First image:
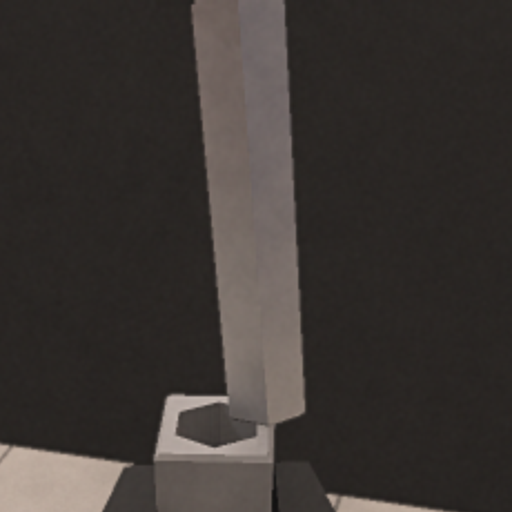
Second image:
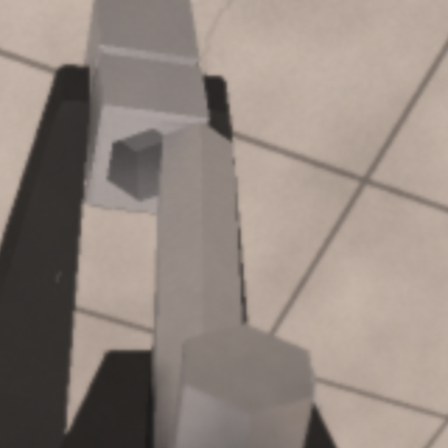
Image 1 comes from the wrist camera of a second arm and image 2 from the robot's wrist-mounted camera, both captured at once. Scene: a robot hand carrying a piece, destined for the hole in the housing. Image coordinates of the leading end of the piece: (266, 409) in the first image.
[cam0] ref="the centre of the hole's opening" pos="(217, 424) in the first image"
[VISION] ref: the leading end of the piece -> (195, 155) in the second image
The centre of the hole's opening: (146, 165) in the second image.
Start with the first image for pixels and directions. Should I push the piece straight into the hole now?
No. Tilt the piece's back end 4° to the right and 2° nearer to the camera, pivoting on its tip. Twist it 4° clockwise, as seen from its back end. Shift the piece 3.9 mm to the left and 1.7 mm nearer to the camera. Then push it straight in.
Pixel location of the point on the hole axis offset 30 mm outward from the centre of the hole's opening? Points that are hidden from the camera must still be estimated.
(211, 3)
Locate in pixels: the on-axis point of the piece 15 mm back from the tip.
(253, 221)
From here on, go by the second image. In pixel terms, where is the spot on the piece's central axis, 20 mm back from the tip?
(196, 291)
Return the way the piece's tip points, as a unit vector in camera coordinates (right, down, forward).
[0.00, -0.65, 0.76]
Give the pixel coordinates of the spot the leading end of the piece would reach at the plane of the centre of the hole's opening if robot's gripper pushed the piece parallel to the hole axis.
(195, 152)
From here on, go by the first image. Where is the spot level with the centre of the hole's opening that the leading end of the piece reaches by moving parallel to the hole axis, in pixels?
(266, 413)
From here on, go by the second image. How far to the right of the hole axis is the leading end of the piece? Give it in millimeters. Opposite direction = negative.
4.2
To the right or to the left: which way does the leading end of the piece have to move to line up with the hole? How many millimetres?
4.2 mm left
